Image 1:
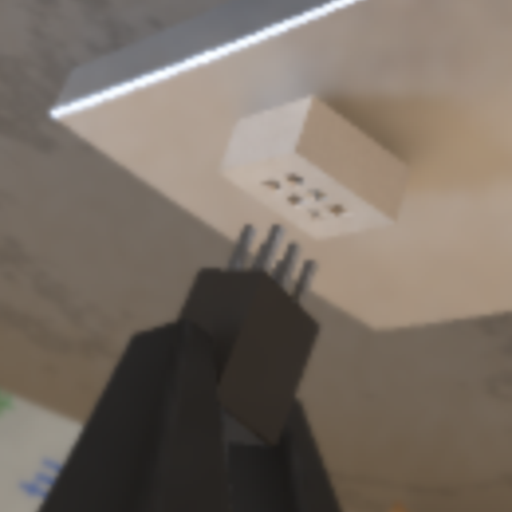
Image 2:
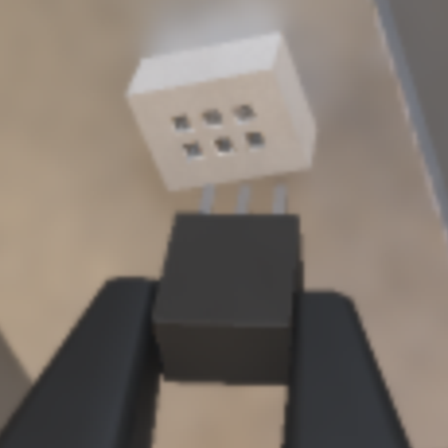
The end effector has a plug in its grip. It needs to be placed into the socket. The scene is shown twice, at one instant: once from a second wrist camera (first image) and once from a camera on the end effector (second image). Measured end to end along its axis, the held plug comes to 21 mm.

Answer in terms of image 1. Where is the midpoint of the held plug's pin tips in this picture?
[281, 245]

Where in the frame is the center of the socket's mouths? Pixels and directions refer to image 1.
[306, 198]

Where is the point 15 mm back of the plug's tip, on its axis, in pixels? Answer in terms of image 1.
[231, 369]

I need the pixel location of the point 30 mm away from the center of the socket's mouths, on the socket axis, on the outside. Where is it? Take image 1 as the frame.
[218, 444]

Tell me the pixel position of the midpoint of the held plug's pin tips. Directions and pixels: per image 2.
[247, 202]

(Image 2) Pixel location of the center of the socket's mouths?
[217, 133]

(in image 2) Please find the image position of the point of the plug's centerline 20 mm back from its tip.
[225, 349]

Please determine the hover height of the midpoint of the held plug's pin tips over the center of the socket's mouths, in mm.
8.5 mm

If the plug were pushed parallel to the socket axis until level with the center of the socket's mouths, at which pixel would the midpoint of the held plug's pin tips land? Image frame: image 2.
[259, 152]

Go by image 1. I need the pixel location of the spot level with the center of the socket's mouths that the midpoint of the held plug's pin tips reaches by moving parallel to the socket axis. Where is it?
[304, 178]

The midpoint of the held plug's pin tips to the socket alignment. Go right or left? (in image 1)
right

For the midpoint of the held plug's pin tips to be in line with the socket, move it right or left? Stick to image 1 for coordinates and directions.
right

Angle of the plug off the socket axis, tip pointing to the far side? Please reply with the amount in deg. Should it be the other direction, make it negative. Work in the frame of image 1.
2

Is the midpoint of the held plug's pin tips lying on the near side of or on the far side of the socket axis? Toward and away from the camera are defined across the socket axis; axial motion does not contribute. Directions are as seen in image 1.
near side

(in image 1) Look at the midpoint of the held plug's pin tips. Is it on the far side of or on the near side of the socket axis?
near side

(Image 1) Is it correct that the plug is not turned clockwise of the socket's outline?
No

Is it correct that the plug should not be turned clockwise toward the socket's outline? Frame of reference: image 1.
Yes
